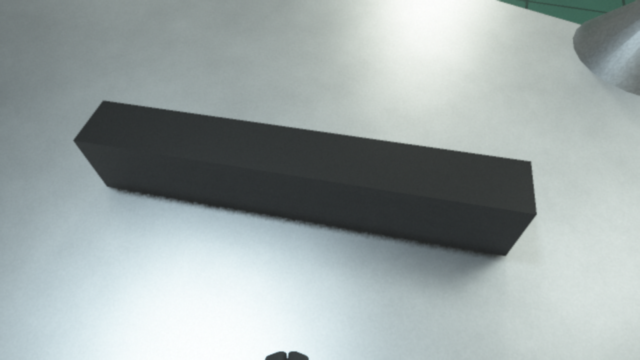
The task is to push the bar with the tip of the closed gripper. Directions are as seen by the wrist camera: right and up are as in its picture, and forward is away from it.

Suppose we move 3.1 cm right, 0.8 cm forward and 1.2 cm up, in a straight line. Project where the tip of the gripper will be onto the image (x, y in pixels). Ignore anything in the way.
(409, 301)

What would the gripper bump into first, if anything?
Nothing
